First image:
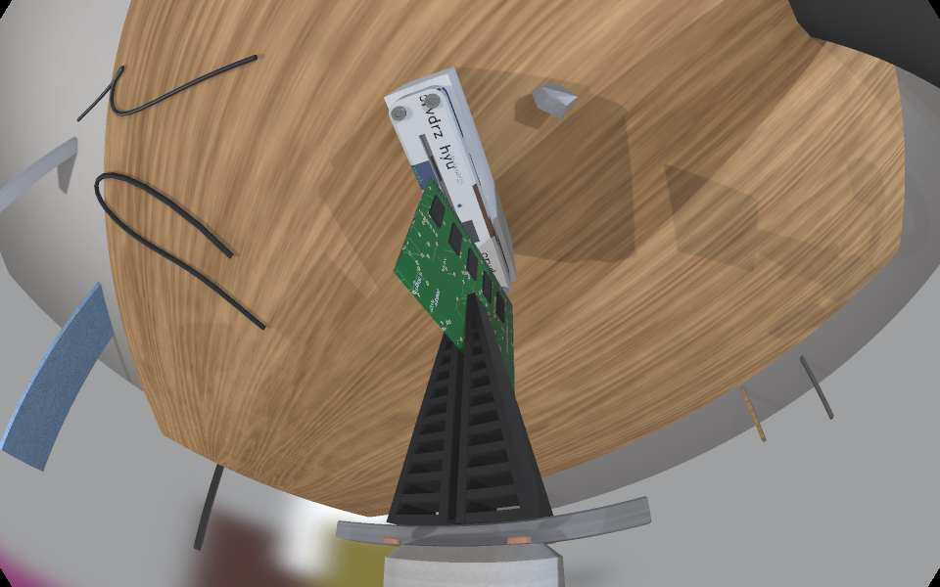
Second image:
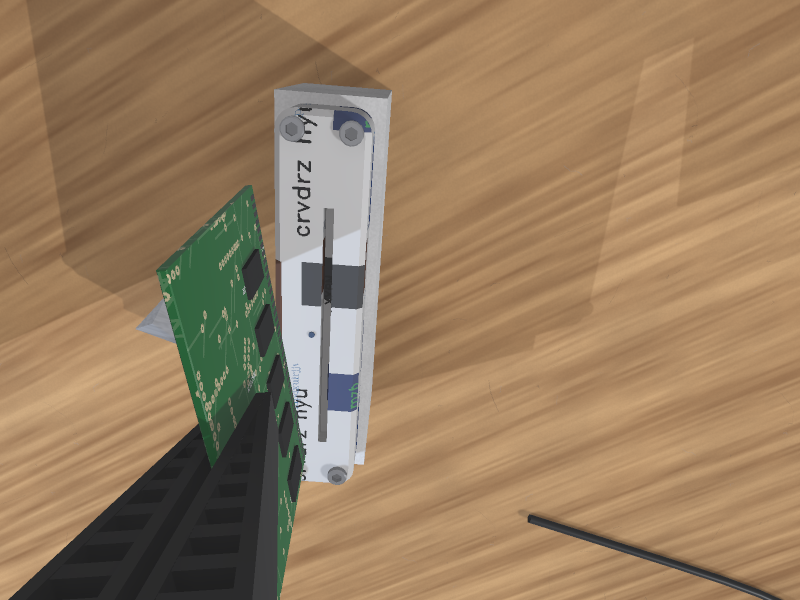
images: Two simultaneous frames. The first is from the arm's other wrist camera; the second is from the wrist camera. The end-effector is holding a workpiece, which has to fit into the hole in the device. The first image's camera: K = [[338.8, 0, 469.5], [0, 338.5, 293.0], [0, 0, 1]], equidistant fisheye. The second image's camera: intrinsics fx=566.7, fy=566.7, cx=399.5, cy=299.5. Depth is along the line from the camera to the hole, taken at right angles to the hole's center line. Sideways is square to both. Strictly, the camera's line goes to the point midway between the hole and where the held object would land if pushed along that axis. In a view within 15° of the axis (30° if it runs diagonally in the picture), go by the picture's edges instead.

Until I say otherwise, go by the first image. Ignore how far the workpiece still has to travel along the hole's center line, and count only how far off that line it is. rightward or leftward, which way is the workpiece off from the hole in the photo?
rightward
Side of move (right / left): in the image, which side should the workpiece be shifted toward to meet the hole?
Left
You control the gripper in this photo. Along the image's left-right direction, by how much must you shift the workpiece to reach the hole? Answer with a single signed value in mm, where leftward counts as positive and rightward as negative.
+13.2 mm
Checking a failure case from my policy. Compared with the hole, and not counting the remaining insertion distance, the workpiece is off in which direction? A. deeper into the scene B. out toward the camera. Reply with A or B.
A
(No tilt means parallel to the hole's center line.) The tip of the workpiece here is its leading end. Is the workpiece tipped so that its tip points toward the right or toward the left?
Its tip points toward the right.
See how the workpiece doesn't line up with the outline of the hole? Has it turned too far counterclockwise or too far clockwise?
counterclockwise
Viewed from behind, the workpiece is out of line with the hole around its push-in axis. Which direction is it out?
Counterclockwise
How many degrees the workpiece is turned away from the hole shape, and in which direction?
10° counterclockwise
